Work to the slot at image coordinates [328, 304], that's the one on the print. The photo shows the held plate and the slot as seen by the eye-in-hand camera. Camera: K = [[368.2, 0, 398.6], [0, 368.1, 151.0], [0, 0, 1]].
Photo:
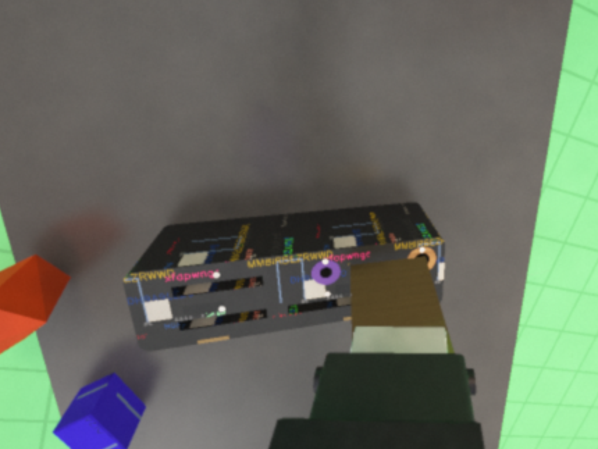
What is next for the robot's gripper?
Tilt the held plate's tail end 6° right and 6° to the near side, pivoting on its leading end. Turn it 3° clockwise, as seen from its tail end. Shift the held plate 24.9 mm left and 14.2 mm to the far side. Then guide it straight in.
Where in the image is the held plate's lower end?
x=388, y=263
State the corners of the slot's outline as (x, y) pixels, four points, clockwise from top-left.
x=287, y=305, x=366, y=294, x=366, y=303, x=288, y=314
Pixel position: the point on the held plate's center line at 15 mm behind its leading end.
x=393, y=293
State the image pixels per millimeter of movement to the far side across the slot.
2.2
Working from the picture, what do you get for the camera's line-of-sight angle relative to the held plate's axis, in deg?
41
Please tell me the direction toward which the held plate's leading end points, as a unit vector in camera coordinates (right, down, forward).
[-0.14, -0.41, 0.90]
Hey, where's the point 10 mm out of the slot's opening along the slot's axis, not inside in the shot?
x=329, y=323
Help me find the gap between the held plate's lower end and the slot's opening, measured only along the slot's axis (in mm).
3.9
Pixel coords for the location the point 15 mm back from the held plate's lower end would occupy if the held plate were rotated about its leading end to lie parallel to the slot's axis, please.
x=397, y=288
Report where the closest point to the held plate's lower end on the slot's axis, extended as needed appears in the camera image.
x=328, y=311
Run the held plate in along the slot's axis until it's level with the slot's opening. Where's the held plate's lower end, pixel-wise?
x=386, y=257
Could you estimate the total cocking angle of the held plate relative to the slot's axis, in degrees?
9
